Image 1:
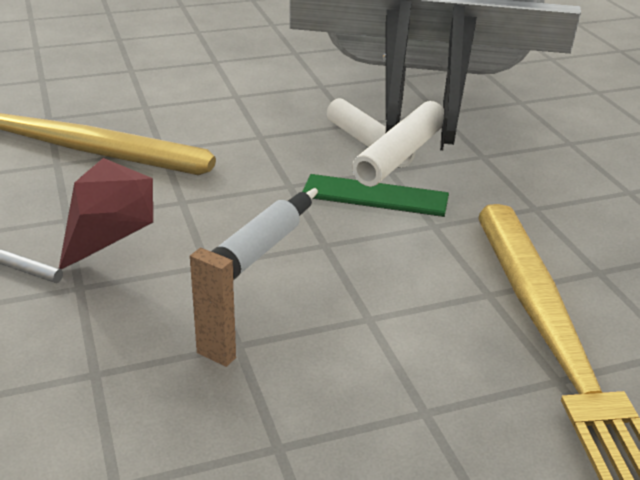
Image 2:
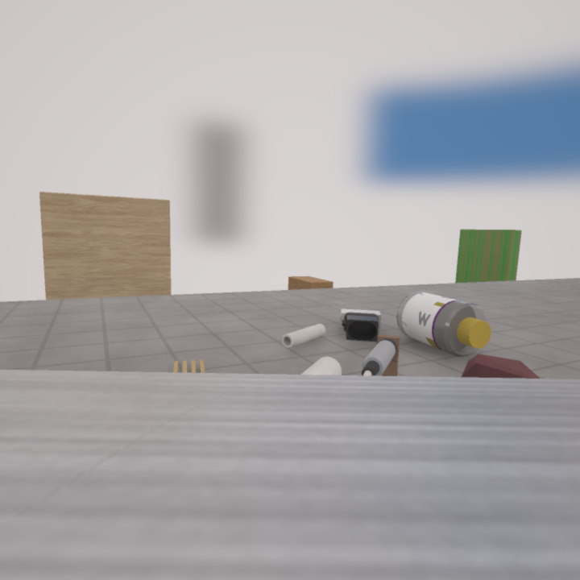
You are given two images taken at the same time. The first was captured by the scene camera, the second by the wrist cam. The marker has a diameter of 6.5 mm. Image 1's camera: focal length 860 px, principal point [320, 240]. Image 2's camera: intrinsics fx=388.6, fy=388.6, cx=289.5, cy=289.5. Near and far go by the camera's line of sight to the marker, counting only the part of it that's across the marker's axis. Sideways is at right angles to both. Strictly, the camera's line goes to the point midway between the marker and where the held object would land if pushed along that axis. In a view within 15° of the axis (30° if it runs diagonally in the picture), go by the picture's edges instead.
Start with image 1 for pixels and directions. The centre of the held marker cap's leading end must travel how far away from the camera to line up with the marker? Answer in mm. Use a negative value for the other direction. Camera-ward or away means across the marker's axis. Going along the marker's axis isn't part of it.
12.1
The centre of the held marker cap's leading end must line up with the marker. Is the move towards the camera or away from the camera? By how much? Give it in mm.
away, 12.1 mm
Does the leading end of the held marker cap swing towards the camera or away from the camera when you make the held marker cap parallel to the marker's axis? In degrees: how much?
0°
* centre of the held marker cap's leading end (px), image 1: [366, 171]
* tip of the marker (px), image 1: [315, 191]
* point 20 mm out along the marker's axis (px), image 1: [346, 166]
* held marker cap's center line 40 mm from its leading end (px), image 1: [420, 125]
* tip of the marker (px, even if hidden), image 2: [364, 379]
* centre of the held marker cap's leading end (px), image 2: [328, 369]
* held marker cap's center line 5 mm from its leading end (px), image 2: [324, 373]
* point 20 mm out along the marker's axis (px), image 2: [351, 396]
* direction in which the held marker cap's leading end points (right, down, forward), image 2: [0.41, -0.12, 0.90]
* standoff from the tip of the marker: 12.1 mm
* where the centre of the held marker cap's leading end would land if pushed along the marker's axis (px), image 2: [337, 361]
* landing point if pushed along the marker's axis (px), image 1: [347, 186]
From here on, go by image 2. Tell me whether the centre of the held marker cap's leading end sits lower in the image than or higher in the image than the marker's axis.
higher
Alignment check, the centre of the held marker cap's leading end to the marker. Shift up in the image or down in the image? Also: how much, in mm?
down, 6.1 mm
